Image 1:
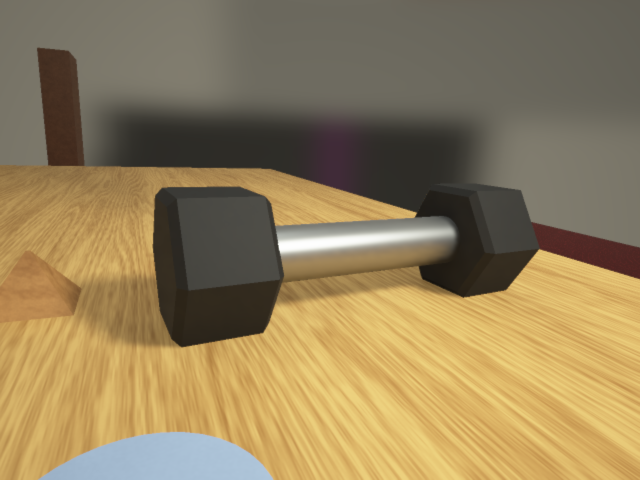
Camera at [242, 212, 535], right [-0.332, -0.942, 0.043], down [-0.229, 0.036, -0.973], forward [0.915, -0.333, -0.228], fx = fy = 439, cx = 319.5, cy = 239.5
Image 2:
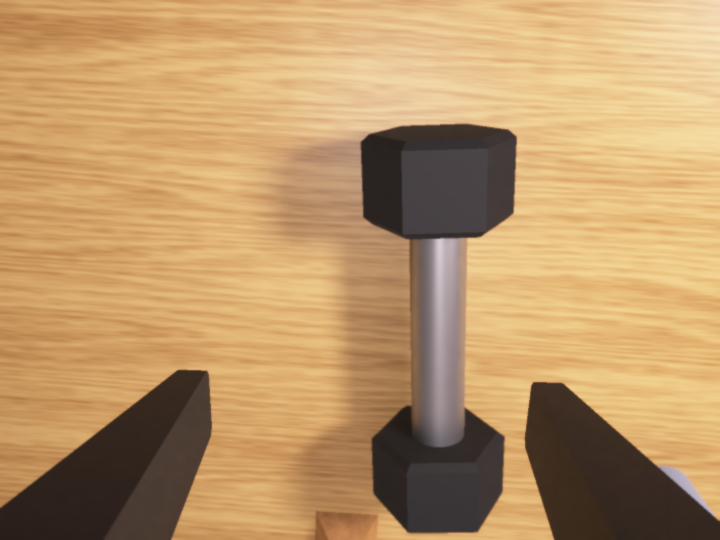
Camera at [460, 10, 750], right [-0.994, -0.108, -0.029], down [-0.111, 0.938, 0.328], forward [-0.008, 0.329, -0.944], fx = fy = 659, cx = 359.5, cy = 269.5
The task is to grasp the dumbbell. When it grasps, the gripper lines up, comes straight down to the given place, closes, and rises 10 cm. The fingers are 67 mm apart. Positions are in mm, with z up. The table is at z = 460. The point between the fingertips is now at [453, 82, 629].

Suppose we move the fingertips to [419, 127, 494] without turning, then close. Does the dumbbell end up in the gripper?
No

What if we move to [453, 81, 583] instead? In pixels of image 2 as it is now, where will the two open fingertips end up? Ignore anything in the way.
[250, 312] and [493, 320]
